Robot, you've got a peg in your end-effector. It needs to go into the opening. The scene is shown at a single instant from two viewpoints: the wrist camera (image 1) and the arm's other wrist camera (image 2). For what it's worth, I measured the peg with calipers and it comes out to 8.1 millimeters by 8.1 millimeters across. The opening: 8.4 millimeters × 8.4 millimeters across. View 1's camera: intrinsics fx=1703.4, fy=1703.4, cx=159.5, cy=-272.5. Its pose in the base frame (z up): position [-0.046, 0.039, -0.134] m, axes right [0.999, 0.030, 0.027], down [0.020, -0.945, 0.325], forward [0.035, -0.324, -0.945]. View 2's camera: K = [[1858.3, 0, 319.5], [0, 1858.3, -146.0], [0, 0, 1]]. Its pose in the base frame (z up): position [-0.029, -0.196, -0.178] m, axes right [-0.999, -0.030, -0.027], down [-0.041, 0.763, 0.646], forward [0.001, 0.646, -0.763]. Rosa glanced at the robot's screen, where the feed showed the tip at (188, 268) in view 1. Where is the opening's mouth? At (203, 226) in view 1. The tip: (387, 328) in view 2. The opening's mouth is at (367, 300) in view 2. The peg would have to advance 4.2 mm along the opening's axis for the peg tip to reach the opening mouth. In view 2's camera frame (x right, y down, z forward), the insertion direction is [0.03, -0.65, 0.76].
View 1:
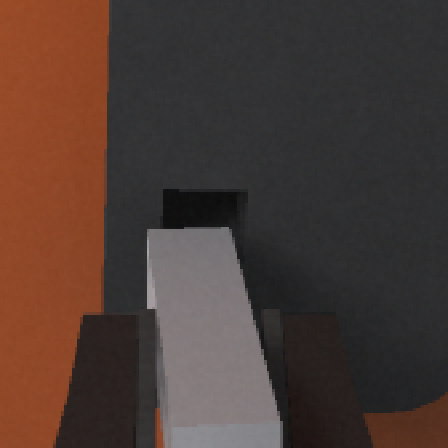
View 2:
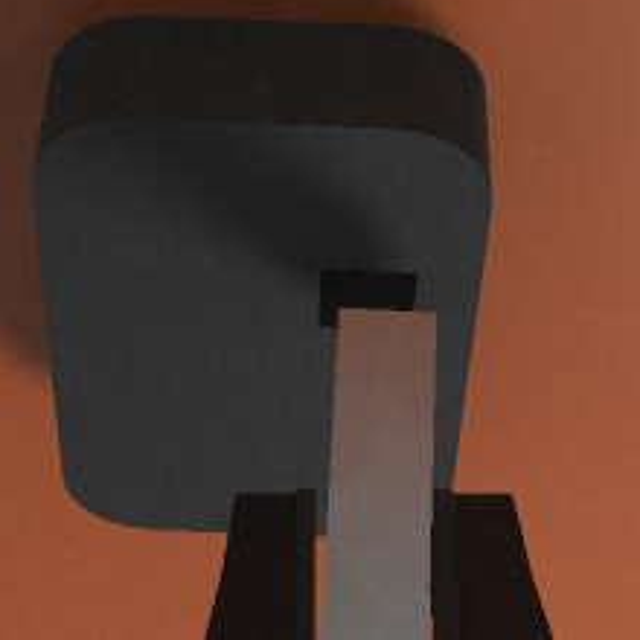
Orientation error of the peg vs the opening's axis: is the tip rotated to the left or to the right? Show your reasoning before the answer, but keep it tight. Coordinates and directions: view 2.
Tip at (387, 328)
20 mm back along its center line: (377, 571)
If it were straight, that would be at (387, 547)
The difference has a component of 9.8 px to the left
At about 12.86 px/mm, that's 9.8 / 12.86 = 0.8 mm
Its tail end leans asin(0.8 / 20) = 2° that way, so its tip points to the right
So: right
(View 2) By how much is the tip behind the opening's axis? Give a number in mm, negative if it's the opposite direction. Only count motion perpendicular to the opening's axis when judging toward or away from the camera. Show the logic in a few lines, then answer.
View 2: tip at (387, 328), opening at (367, 300)
View 1: tip at (188, 268), opening at (203, 226)
Let g be the gap along the axis, d the offset away from view 2's camera, and s the offset to the right in view 2
s ≈ 1.7 mm
In view 2 it looks 2.3 mm out along the axis: 0.81 g + 0.59 d = 2.3
In view 1 it looks 3.8 mm out along the axis: 0.58 g - 0.81 d - 0.05 s = 3.8
Solving: g = 4.2 mm, d = -1.8 mm
So: -1.8
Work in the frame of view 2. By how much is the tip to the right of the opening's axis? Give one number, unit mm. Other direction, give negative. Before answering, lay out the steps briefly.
Tip at (387, 328), opening at (367, 300)
Gap along the axis ≈ 4.2 mm
Pushed straight in, it lands at (387, 288)
Its miss has a component of 19.9 px to the right
Scale that way ≈ 11.48 px/mm
Offset = 19.9 / 11.48 = 1.7 mm
So: +1.7
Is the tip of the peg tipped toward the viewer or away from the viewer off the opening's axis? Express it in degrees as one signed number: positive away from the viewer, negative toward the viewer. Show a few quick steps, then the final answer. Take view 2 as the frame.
If it were straight, the peg would be seen about 55° from end-on
It's seen about 68° from end-on
Its tail end leans 68 - 55 = 13° away from the viewer, so its tip points toward the viewer
So: -13
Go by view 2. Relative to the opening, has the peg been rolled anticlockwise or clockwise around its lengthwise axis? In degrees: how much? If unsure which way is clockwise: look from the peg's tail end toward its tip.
anticlockwise, 2°
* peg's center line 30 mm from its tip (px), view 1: (217, 423)
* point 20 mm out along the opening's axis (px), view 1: (215, 363)
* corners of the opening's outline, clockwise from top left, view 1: (162, 189), (248, 190), (244, 262), (160, 261)
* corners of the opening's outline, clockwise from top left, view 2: (320, 269), (417, 273), (411, 331), (318, 327)
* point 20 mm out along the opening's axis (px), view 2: (365, 509)
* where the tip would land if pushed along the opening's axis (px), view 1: (186, 242)
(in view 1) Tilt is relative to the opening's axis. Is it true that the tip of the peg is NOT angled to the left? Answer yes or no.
no
